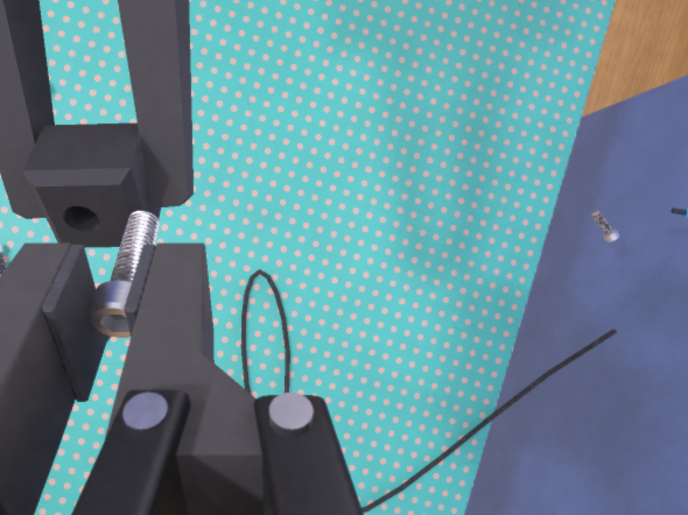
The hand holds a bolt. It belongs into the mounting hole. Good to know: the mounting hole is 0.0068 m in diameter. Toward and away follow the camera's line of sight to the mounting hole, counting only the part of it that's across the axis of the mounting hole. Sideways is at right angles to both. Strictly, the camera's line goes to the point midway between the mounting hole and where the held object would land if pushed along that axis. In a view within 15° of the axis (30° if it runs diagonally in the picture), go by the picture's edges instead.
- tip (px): (144, 221)
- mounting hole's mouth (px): (81, 219)
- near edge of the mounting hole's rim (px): (83, 207)
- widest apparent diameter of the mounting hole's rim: 38 px
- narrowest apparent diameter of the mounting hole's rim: 24 px
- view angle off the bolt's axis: 46°
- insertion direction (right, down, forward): [0.00, -0.76, 0.65]
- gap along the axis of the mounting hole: 2.1 mm
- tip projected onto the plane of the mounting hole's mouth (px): (145, 213)

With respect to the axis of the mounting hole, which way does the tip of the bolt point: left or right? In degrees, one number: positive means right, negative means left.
2

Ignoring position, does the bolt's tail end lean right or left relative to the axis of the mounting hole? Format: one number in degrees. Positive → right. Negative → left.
-2

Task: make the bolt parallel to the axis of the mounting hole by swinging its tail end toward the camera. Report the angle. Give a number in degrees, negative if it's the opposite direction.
0

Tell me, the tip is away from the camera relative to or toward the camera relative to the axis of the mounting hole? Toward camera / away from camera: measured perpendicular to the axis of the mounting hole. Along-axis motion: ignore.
toward

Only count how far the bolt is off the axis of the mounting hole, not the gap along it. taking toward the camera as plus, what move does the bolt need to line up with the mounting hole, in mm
-6.3 mm
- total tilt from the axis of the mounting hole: 2°
